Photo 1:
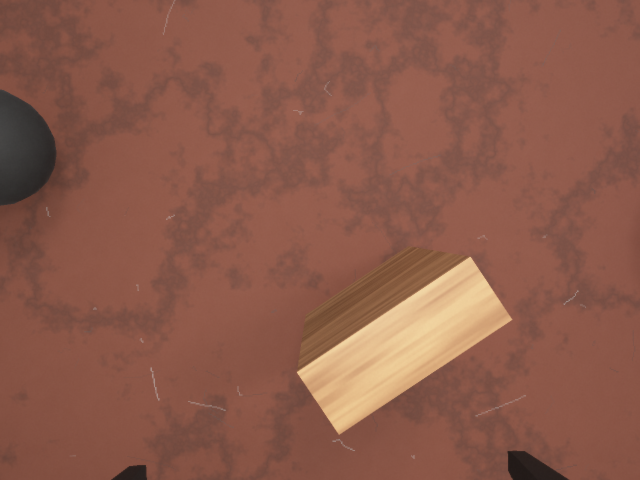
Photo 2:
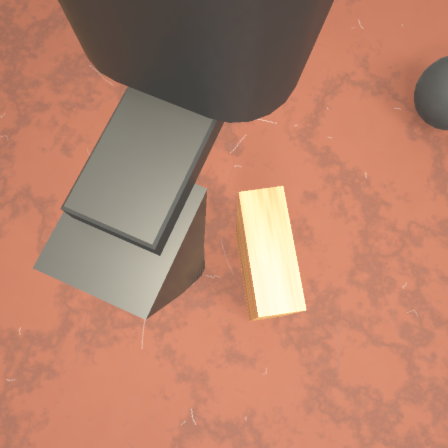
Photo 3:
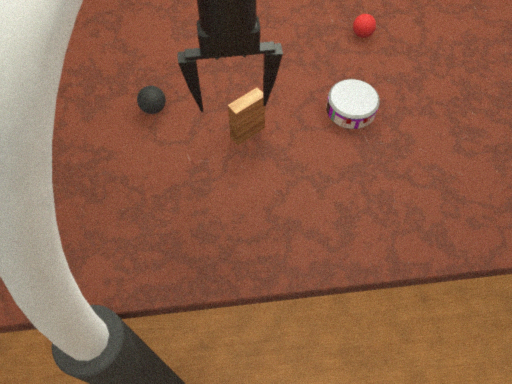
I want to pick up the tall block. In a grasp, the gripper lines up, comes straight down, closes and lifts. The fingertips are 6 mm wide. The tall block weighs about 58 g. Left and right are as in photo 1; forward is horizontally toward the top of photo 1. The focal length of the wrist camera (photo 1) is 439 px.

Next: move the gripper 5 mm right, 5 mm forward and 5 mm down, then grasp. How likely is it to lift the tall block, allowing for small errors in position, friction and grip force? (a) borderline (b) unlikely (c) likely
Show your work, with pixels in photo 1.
Open fingertips: (173, 444) and (517, 431)
Their height above the table: 91 mm
Way in: clear.
Between the pads: nothing. They close 9 mm short of it.
Answer: b

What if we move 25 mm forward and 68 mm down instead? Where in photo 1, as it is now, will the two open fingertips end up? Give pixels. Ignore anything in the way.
(213, 316) and (434, 307)

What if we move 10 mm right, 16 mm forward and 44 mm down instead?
(226, 356) and (481, 346)
